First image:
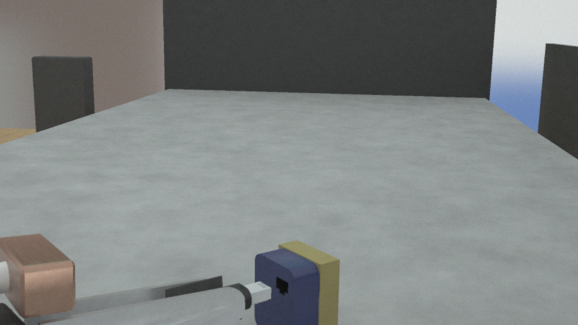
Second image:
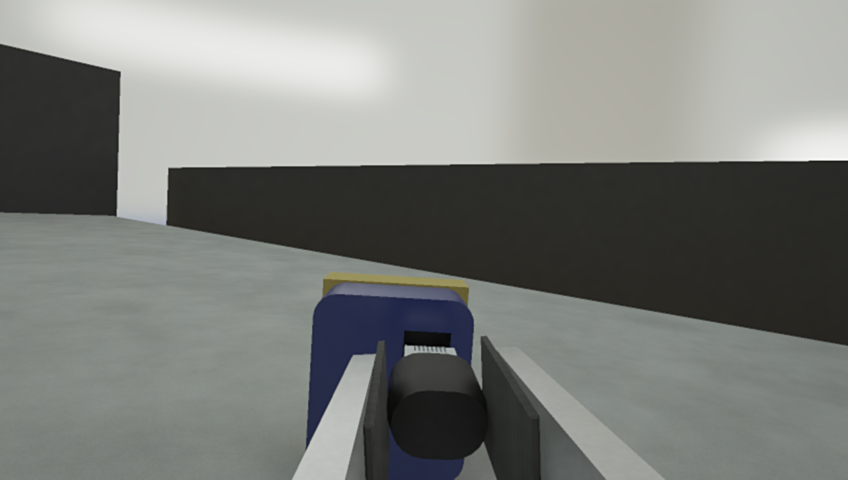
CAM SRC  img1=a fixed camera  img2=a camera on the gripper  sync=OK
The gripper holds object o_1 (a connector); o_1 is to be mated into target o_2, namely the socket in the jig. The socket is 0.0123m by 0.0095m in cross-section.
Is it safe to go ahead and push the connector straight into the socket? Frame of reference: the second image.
Yes. It's lined up and straight, so push it straight in.
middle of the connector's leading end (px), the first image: [265, 289]
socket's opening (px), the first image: [282, 285]
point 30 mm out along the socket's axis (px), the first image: [239, 297]
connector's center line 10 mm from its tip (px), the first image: [251, 293]
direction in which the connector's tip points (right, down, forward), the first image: [0.80, -0.11, 0.59]
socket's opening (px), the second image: [426, 345]
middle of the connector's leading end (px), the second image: [428, 360]
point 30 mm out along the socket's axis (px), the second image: [434, 388]
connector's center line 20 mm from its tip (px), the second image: [434, 392]
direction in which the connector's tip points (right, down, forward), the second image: [-0.04, -0.07, 1.00]
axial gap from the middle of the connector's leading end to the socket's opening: 12 mm
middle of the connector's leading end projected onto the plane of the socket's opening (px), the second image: [426, 346]
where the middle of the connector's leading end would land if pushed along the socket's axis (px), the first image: [281, 285]
